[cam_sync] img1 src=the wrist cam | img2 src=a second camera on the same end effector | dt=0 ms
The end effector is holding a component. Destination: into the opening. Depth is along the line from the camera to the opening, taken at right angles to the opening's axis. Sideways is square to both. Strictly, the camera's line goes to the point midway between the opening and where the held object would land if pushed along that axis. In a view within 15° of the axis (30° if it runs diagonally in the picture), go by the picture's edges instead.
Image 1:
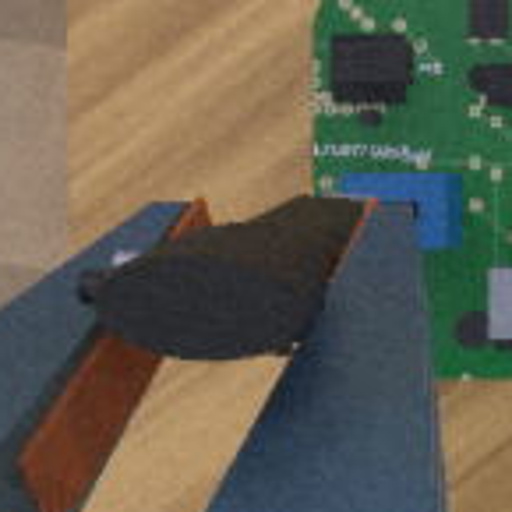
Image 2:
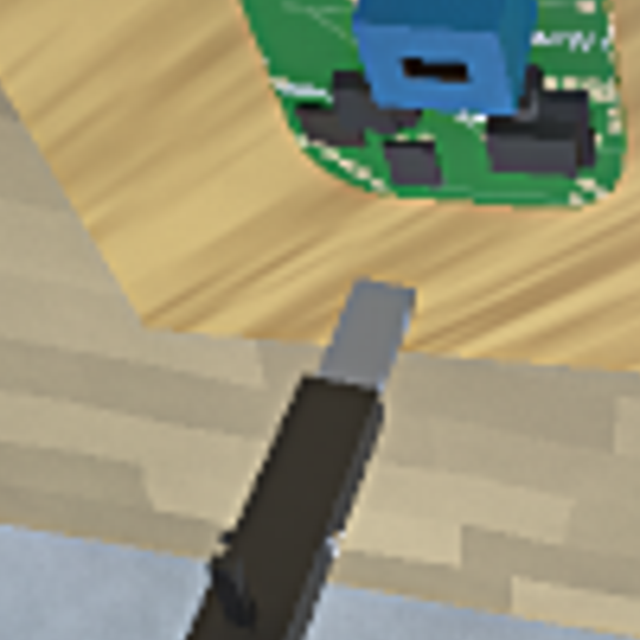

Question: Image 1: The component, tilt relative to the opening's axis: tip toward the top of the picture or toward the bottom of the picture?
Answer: Up
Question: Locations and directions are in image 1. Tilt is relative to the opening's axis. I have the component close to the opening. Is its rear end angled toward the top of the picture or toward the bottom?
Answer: Bottom
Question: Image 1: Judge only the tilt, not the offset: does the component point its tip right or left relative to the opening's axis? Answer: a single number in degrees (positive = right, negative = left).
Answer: -4
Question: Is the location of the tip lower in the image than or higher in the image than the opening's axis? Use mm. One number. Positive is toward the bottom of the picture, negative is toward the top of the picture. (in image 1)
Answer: -1.4
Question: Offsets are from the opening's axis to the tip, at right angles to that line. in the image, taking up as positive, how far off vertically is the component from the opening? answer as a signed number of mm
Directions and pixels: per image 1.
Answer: +1.4 mm
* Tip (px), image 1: (350, 201)
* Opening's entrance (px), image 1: (393, 210)
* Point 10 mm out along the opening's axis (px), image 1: (378, 211)
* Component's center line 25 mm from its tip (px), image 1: (313, 227)
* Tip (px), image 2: (387, 289)
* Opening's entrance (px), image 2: (435, 70)
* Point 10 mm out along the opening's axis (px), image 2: (416, 146)
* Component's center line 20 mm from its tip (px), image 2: (323, 448)
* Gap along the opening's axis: 26.4 mm
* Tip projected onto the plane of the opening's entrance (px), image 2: (438, 81)
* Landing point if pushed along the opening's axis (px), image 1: (393, 200)
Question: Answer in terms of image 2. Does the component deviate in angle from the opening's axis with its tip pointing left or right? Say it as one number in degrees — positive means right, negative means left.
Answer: 6
